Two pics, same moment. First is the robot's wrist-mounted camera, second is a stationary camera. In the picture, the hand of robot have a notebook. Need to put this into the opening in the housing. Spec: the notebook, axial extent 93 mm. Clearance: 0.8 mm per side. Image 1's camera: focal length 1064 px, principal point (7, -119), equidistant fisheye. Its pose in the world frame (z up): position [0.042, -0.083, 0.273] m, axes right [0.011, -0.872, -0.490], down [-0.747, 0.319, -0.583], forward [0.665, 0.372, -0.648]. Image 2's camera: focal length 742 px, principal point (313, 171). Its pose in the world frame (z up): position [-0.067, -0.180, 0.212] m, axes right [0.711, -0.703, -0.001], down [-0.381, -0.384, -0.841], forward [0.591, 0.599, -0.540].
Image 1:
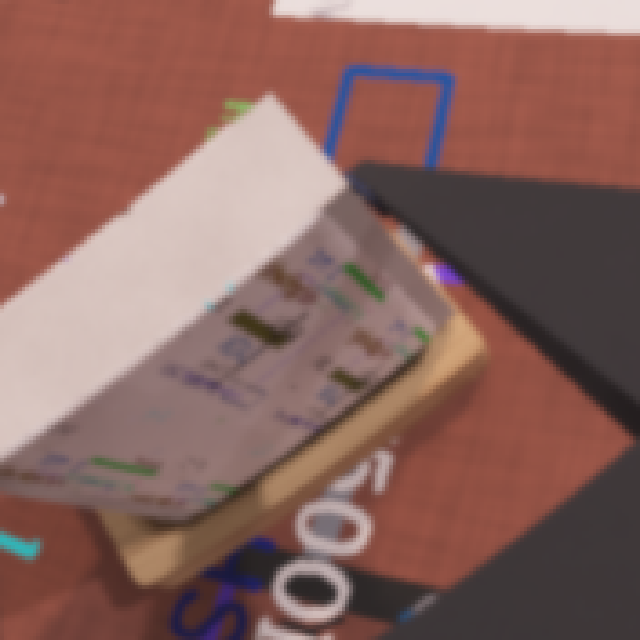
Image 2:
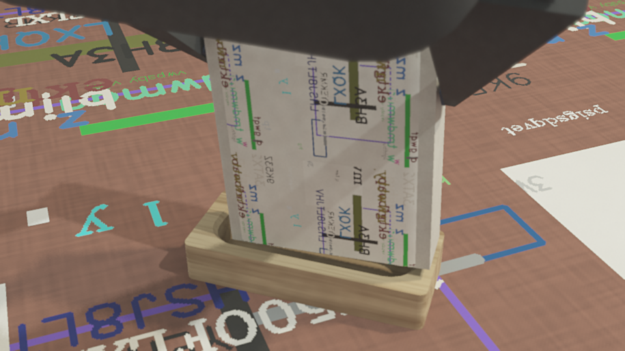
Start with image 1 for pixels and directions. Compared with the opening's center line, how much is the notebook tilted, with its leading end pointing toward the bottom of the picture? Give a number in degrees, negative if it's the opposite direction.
-2
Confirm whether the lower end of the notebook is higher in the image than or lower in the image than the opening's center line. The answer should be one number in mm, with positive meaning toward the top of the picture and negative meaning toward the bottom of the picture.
3.1
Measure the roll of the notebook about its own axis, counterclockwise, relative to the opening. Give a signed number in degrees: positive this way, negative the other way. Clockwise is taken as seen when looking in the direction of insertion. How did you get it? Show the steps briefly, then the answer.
Across its leading end, its midline runs from (160, 486) to (428, 281)
Matched to the opening, that would run from (160, 485) to (429, 282)
So it's rolled about 1° counterclockwise
So: 1
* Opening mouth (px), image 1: (269, 409)
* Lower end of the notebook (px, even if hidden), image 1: (294, 390)
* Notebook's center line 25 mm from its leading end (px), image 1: (257, 372)
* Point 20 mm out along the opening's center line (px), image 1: (242, 394)
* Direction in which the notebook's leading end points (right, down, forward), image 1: [0.53, 0.55, 0.65]
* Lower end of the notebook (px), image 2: (333, 237)
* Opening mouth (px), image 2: (315, 237)
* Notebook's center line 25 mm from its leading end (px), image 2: (330, 183)
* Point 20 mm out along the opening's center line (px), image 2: (315, 195)
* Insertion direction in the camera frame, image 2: [0.00, 0.84, 0.54]
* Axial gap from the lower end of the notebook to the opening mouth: 2.3 mm
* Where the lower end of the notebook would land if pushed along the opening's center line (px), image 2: (333, 241)
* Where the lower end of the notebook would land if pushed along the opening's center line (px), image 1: (296, 391)
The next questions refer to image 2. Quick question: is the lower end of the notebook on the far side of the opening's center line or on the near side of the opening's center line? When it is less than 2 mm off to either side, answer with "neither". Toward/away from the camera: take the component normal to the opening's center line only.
Near side
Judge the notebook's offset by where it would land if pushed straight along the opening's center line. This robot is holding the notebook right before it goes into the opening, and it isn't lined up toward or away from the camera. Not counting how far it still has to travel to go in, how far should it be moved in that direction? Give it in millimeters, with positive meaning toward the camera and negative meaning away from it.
-2.6 mm
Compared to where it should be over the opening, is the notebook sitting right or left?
right
